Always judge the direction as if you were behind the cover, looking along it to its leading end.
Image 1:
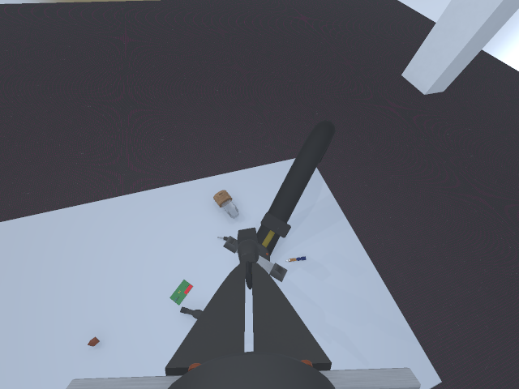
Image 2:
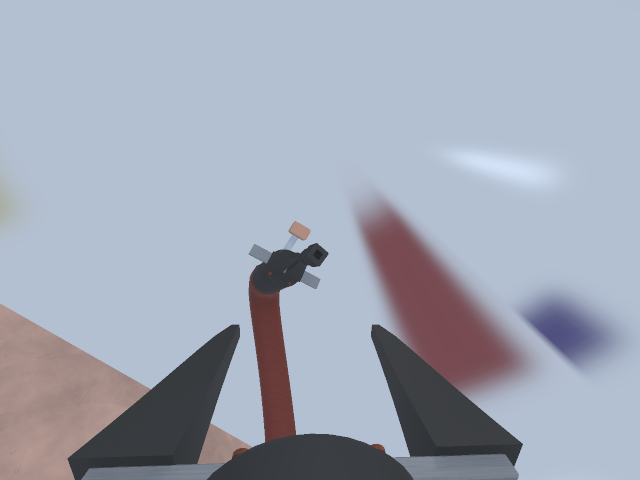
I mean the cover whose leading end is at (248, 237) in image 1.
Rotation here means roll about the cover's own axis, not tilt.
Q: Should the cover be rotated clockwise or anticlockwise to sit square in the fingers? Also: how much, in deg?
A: 10.7 degrees clockwise
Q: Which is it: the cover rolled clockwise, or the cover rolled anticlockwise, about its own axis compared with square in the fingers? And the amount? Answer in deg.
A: 10.7 degrees anticlockwise
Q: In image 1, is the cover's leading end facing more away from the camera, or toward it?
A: Away
